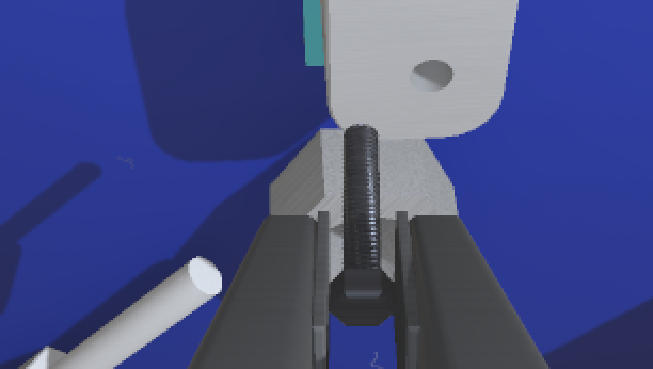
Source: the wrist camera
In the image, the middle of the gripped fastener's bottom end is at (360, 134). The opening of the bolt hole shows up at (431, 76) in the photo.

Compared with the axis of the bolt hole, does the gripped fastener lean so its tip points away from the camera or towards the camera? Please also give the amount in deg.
towards, 2 degrees
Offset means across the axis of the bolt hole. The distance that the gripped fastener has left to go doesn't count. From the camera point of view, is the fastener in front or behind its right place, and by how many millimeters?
In front, 2.3 mm
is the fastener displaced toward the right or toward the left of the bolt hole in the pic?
toward the left
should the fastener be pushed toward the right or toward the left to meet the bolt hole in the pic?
toward the right
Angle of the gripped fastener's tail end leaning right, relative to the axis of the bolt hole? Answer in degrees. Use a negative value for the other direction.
-4
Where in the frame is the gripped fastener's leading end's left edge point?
(343, 136)
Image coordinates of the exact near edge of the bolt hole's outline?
(430, 60)
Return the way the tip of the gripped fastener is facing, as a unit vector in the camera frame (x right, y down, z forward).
[0.00, -0.83, 0.55]
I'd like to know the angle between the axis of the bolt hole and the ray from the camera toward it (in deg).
44 degrees
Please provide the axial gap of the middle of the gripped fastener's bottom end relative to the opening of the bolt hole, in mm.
12.0 mm
